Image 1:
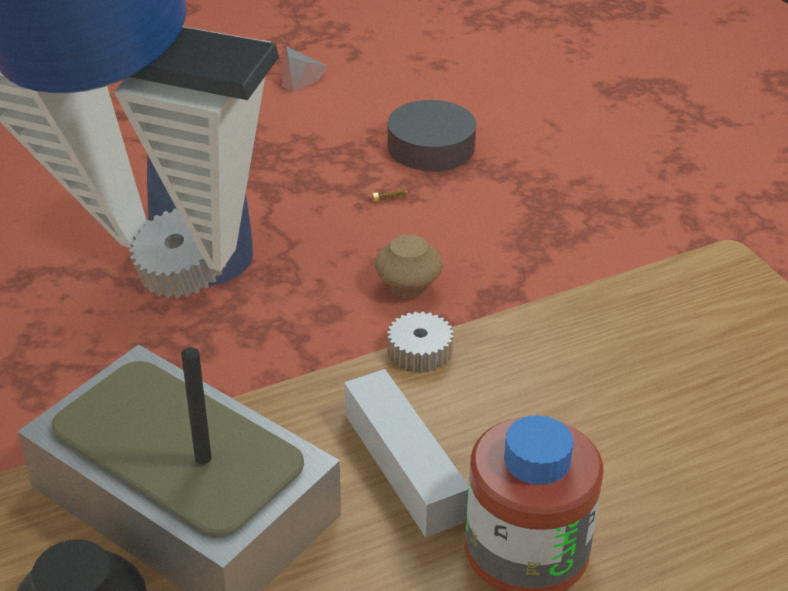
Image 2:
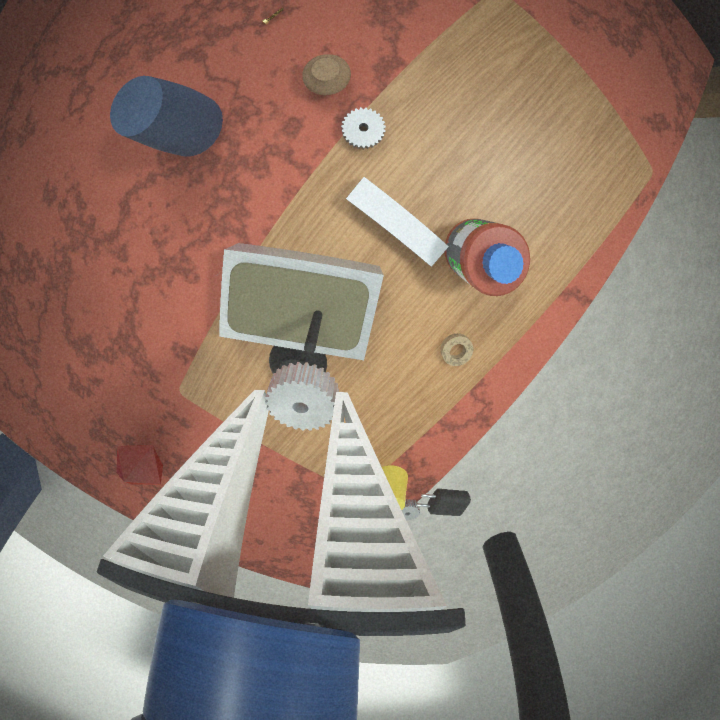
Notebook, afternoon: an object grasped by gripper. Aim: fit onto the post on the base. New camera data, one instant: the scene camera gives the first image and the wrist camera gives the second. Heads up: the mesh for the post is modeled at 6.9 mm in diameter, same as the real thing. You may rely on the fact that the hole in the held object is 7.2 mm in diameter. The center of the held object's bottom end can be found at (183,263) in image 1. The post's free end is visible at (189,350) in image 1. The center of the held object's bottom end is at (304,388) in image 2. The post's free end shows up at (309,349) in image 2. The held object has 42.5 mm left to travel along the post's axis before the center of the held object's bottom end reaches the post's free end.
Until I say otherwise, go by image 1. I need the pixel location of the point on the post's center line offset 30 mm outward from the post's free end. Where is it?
(182,289)

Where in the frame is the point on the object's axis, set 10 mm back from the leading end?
(175,245)

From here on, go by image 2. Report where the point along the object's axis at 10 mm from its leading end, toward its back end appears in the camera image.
(301,404)

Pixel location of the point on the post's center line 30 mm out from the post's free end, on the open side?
(303,375)

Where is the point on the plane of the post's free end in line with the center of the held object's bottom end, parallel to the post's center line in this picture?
(312,349)

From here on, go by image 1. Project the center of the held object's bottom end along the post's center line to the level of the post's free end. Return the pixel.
(194,352)

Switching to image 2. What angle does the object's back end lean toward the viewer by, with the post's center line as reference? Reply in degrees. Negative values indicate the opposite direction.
-13

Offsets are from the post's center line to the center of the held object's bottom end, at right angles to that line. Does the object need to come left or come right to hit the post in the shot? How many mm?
Left, 1.9 mm

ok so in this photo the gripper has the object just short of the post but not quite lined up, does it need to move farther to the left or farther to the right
farther to the left

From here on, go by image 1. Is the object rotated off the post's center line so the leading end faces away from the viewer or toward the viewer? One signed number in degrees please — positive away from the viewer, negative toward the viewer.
8

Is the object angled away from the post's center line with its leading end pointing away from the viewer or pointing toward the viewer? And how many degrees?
8° away
